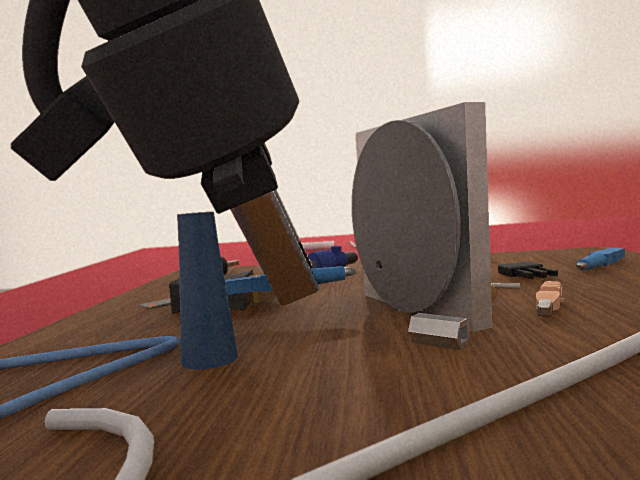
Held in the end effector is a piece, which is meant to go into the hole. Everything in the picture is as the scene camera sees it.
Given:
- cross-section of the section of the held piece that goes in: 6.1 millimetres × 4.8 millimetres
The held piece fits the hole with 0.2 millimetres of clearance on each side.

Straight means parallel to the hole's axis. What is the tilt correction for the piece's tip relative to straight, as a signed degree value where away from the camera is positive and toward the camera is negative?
+15°
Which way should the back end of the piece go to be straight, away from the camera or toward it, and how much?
Toward the camera, 15 degrees.
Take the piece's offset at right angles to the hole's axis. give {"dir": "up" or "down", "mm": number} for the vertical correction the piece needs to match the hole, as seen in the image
{"dir": "up", "mm": 1.3}
